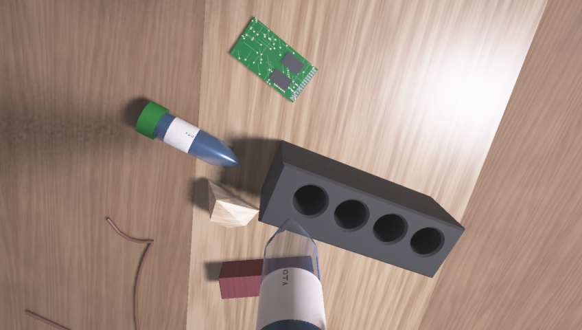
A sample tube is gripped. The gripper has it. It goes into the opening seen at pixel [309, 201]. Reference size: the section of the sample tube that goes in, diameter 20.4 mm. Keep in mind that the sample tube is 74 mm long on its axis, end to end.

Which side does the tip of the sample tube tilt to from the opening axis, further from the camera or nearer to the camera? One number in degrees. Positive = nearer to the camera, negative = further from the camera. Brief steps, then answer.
Tip at (291, 222)
30 mm back along its center line: (291, 275)
If it were straight, that would be at (294, 267)
The difference has a component of 7.1 px further from the camera
At about 2.35 px/mm, that's 7.1 / 2.35 = 3.0 mm
Its back end leans asin(3.0 / 30) = 6° that way, so its tip points nearer to the camera
Answer: 6
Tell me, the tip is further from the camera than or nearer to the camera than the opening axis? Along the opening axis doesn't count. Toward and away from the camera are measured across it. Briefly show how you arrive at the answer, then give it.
Tip at (291, 222), opening at (309, 201)
Gap along the axis ≈ 63.0 mm
Pushed straight in, it lands at (286, 170)
Its miss has a component of 34.4 px nearer to the camera
Scale that way ≈ 1.42 px/mm
Offset = 34.4 / 1.42 = 24.2 mm
Answer: Nearer
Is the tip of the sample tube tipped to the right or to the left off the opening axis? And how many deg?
Right, 4°
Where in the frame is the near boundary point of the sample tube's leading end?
(290, 217)
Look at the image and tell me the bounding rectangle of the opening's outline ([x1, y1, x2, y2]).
[292, 185, 326, 216]
